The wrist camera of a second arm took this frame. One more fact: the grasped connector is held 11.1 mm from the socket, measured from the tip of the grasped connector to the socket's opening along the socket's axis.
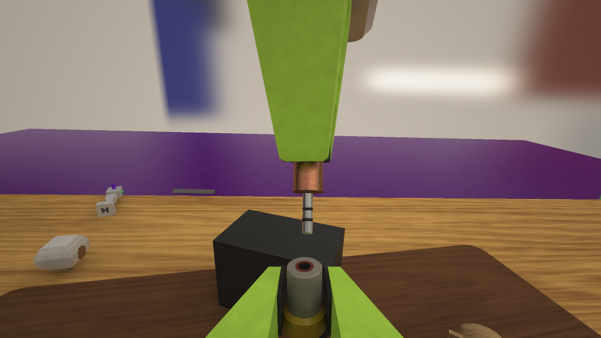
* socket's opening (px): (304, 266)
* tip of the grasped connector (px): (307, 234)
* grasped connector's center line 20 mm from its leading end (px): (308, 175)
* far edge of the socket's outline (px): (304, 262)
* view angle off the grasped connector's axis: 89 deg
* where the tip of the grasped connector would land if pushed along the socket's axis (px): (307, 264)

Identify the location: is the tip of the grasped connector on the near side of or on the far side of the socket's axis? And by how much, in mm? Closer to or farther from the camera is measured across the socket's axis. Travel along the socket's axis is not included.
far side, 1.0 mm

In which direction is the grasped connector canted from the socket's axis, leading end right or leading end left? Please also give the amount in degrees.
left, 1 deg

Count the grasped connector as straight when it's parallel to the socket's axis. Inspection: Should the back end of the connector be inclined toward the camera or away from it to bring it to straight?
The back end should be inclined 25° toward the camera.
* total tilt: 26 deg
